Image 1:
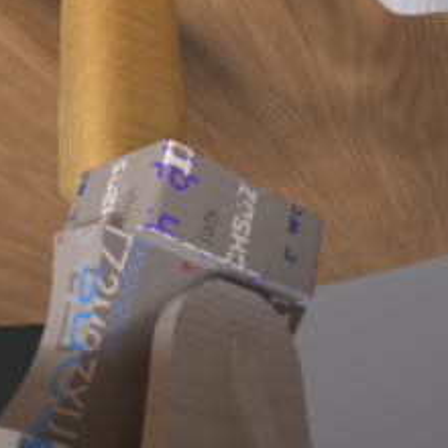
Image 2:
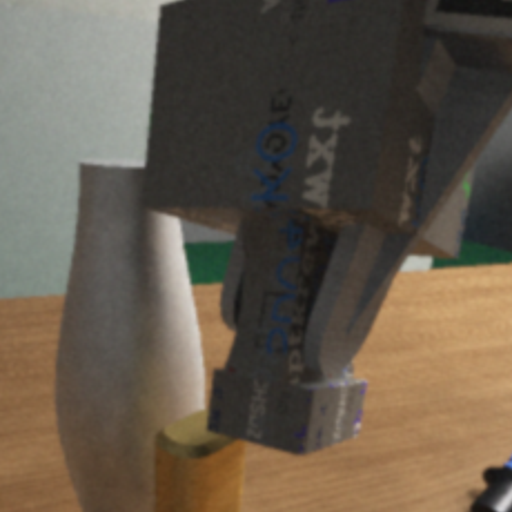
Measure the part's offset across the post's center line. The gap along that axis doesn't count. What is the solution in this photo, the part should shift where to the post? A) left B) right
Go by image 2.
A

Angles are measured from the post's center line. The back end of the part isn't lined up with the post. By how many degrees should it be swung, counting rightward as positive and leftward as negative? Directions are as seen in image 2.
-2°

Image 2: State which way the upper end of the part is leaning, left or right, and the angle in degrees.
Right, 2 degrees

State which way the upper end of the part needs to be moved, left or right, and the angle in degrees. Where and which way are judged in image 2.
Left, 2 degrees

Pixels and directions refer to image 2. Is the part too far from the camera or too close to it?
Too close to the camera, by 9.0 mm.

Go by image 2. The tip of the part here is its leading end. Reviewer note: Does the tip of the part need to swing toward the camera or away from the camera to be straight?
The tip needs to swing 17° away from the camera.

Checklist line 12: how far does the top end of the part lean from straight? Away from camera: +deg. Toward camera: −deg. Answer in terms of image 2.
17°
